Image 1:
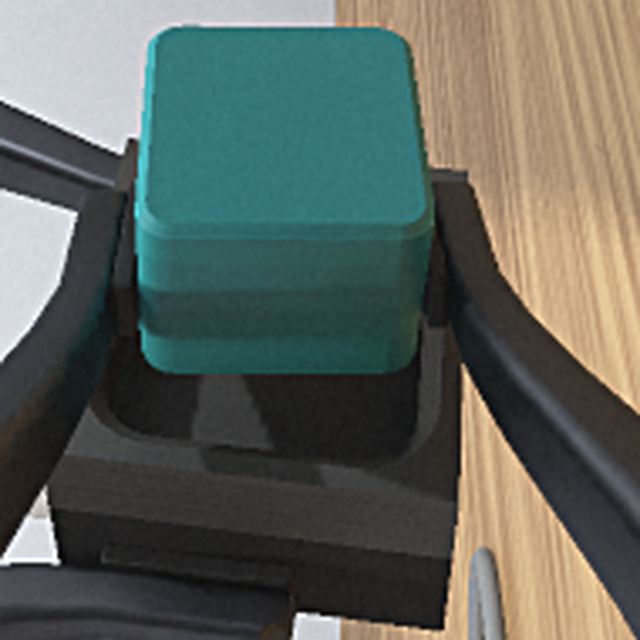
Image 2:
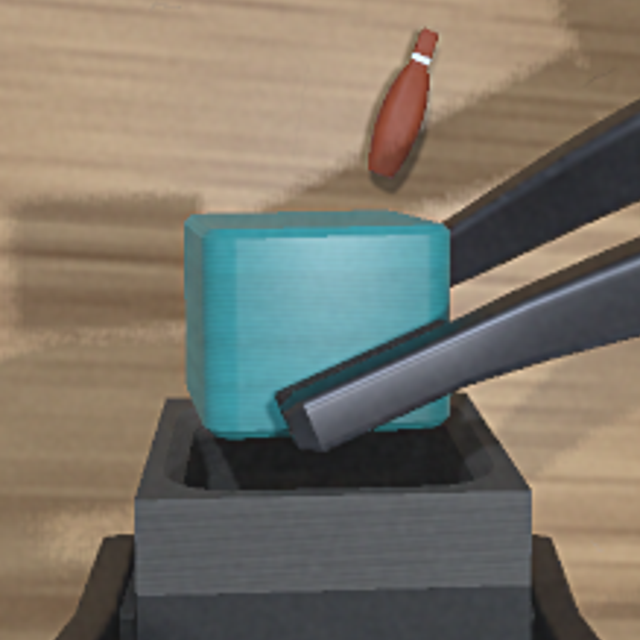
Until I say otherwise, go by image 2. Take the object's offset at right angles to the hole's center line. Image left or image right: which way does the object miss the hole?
Image left
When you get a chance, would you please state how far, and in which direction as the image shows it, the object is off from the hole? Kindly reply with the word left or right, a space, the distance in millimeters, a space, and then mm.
left 1.6 mm
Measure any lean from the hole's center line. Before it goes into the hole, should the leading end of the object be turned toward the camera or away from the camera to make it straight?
away
